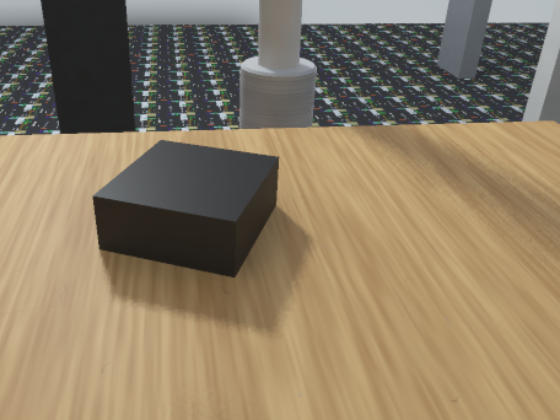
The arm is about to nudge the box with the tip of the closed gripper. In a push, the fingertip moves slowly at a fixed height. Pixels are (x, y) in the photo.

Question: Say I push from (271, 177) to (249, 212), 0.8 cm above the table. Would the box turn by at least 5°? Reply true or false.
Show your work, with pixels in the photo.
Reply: In the photo, it goes mostly down.
The center of mass is at (193, 200). Projected to the push's height, it's at (194, 215).
The push's line passes right of the center of mass.
Pushing down, right of the center of mass, turns it clockwise.
Answer: true
